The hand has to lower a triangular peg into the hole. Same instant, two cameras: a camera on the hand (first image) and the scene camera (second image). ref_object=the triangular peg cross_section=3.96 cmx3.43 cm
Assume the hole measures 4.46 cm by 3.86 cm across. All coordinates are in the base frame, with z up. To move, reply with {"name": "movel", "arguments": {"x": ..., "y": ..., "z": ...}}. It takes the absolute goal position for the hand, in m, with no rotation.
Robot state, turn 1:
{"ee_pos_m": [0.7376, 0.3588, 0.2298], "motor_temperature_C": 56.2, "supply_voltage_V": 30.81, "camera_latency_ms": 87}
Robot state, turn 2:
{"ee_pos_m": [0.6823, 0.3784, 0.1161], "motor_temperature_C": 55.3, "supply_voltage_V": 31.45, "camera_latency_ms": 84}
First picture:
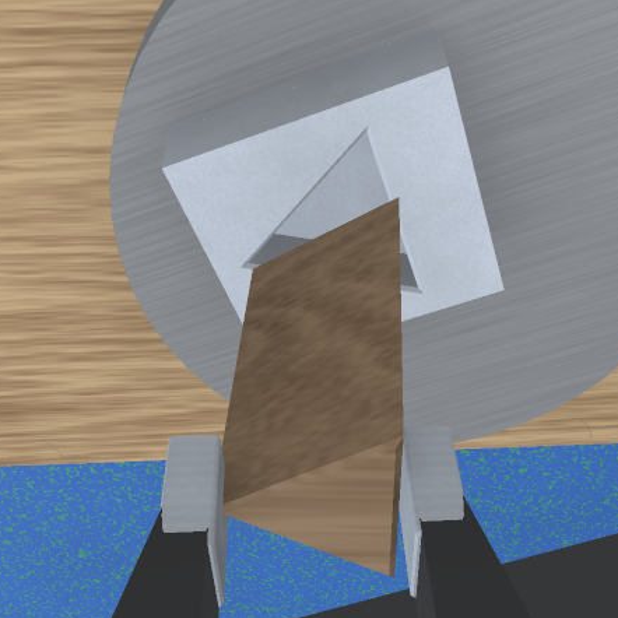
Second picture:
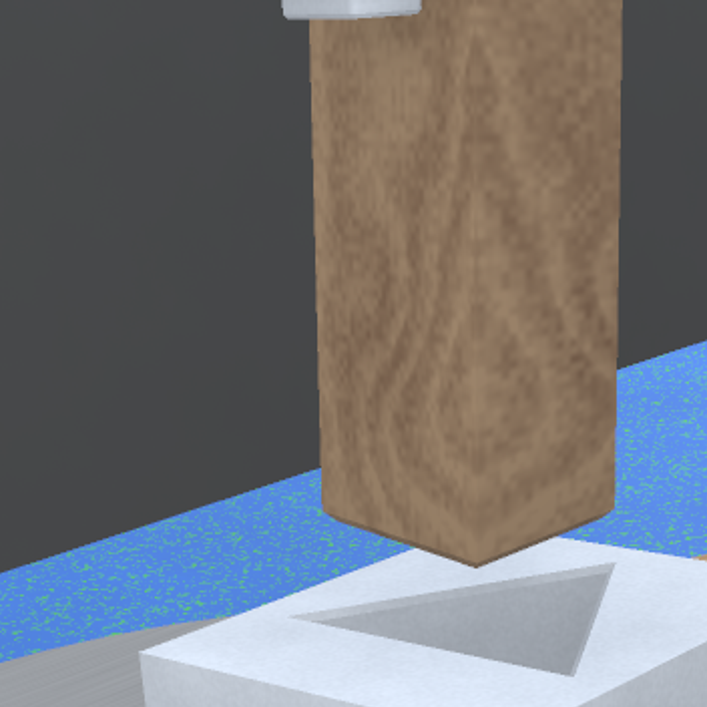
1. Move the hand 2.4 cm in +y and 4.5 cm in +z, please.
{"name": "movel", "arguments": {"x": 0.6823, "y": 0.4024, "z": 0.1611}}
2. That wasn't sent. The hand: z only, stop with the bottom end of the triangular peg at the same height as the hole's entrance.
{"name": "movel", "arguments": {"x": 0.6823, "y": 0.3784, "z": 0.1058}}
